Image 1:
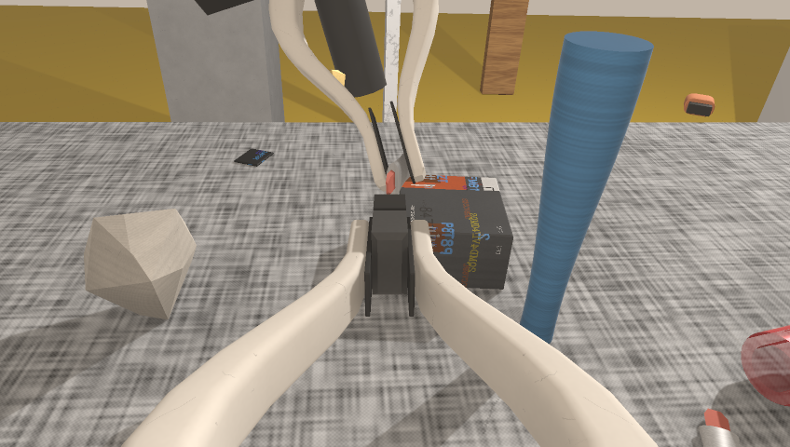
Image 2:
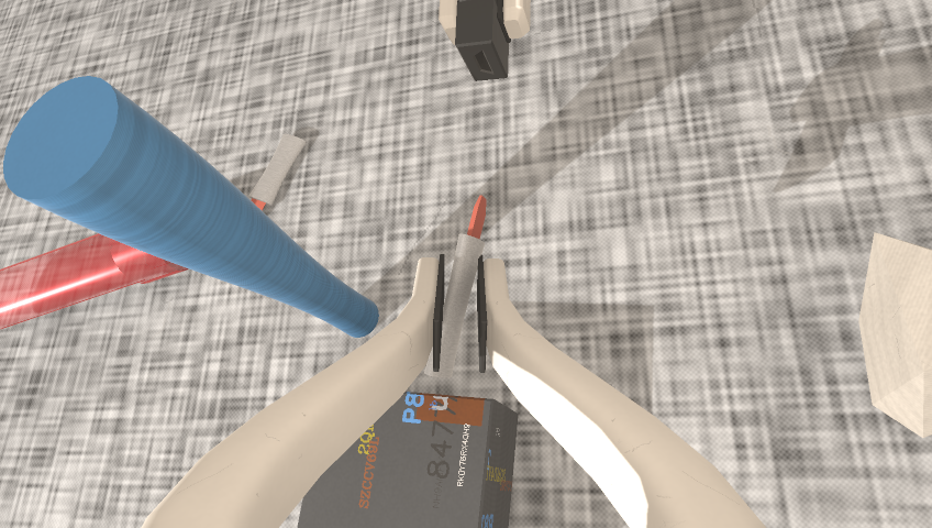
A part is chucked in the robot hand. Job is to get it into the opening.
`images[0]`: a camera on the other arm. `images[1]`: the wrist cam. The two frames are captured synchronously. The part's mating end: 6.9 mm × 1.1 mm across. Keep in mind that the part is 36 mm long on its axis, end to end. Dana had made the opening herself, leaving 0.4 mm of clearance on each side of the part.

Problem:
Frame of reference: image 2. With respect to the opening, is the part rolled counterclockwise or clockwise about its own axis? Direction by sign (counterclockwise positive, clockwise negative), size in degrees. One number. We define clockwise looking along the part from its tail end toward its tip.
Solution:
-2
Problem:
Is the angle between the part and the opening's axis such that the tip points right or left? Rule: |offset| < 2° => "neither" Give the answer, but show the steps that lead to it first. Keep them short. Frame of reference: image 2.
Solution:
Tip at x=482, y=197
30 mm back along its center line: x=445, y=344
If it were straight, that would be at x=477, y=349
The difference has a component of 31.9 px left
At about 5.21 px/mm, that's 31.9 / 5.21 = 6.1 mm
Its tail end leans asin(6.1 / 30) = 12° that way, so its tip points right
=> right
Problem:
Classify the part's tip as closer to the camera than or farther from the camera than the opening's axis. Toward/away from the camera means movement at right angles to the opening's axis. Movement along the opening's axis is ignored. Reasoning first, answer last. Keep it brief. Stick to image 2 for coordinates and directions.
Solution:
Image 2: tip at x=482, y=197, opening at x=482, y=63
Image 1: tip at x=386, y=187, opening at x=389, y=221
Let g be the gap along the axis, d the offset away from image 2's camera, and s the offset to the right in image 2
s ≈ 1.1 mm
In image 2 it looks 25.2 mm out along the axis: 0.87 g + 0.49 d = 25.2
In image 1 it looks 10.2 mm out along the axis: 0.4 g - 0.89 d - 0.24 s = 10.2
Solving: g = 28.4 mm, d = 1.0 mm
=> farther
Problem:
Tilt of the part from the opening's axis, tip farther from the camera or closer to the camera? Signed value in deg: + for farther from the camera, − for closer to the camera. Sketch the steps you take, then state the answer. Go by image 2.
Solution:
If it were straight, the part would be seen about 73° from end-on
It's seen about 80° from end-on
Its tail end leans 80 - 73 = 7° farther from the camera, so its tip points closer to the camera
=> -7
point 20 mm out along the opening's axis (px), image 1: x=389, y=193
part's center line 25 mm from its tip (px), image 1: x=403, y=168
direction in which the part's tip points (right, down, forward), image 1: [-0.23, 0.33, -0.92]
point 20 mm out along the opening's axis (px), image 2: x=478, y=155
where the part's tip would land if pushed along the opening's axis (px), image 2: x=487, y=65
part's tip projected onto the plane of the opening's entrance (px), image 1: x=386, y=225
